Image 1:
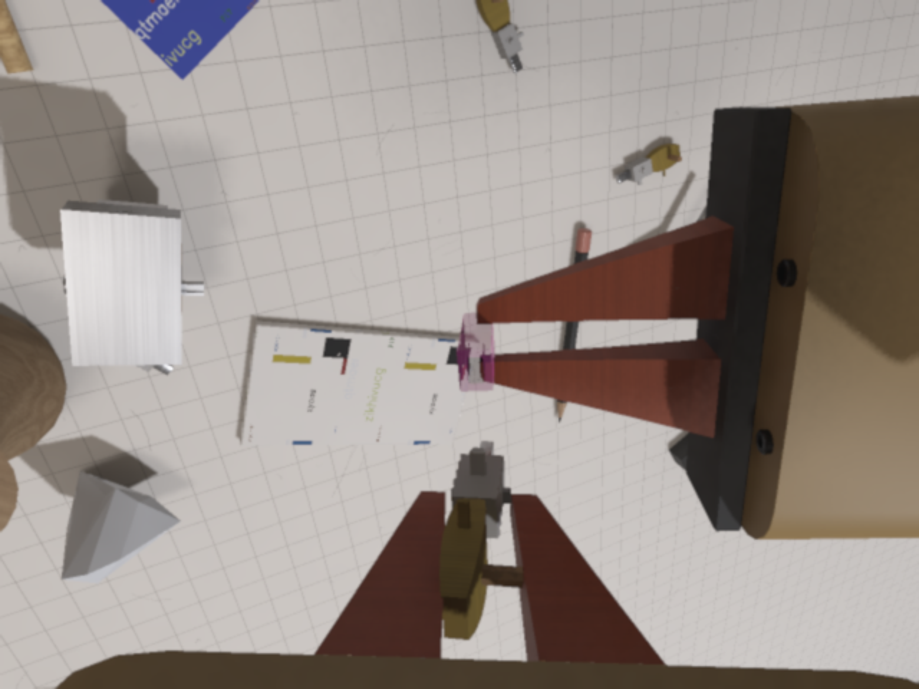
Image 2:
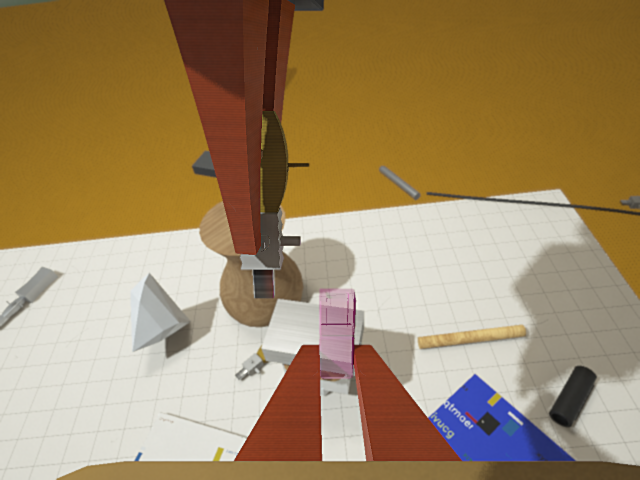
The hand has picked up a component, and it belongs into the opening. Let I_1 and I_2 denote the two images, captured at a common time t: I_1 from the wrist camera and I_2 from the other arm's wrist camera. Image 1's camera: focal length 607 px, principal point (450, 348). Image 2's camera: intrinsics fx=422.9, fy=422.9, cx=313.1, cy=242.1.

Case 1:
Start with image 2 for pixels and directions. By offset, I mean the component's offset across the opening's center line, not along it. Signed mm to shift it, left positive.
-18.2 mm

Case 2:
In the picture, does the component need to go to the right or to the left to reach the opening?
It needs to go to the right.

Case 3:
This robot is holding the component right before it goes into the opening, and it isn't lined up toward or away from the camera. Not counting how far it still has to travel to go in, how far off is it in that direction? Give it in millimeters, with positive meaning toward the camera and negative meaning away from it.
+0.8 mm

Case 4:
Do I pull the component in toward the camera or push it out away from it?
Push it out away from the camera, 0.8 mm.

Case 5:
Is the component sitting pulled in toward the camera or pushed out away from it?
Pulled in toward the camera, 0.8 mm.

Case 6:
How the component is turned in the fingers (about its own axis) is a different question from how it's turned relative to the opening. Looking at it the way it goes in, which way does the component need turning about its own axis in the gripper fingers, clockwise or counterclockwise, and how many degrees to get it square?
5° clockwise

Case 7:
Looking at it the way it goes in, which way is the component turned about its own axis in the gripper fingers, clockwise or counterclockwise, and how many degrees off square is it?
5° counterclockwise

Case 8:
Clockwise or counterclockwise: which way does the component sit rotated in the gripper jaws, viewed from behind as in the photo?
Counterclockwise

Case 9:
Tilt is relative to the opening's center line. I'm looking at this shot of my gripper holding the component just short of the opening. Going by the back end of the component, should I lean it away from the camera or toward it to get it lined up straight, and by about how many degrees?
Toward the camera, 5°

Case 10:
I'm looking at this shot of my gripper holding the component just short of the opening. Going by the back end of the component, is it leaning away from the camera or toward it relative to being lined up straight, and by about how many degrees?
Away from the camera, 5°
